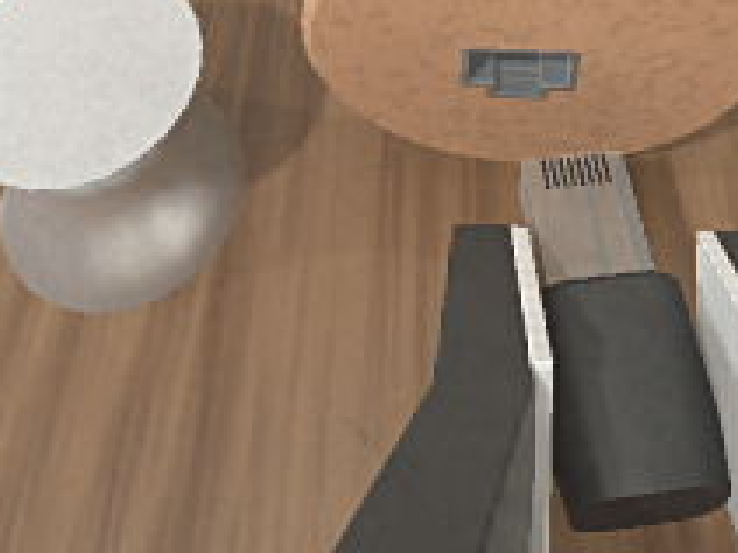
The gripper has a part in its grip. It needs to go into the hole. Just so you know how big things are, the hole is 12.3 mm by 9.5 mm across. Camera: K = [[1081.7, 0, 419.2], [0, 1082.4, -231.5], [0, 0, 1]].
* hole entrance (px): [519, 69]
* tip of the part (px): [568, 167]
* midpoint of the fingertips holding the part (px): [609, 321]
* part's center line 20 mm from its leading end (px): [611, 347]
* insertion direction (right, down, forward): [0.06, -0.69, 0.72]
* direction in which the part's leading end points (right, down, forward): [-0.12, -0.66, 0.75]
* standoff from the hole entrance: 9 mm
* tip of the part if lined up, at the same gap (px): [520, 141]
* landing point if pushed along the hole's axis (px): [565, 96]
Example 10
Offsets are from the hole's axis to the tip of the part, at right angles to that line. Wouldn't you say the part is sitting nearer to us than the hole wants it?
No
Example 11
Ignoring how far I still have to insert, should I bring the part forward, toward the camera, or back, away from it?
I should bring it forward.
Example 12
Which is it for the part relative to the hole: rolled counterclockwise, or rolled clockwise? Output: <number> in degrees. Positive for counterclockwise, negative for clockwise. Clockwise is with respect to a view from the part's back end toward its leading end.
-0.4
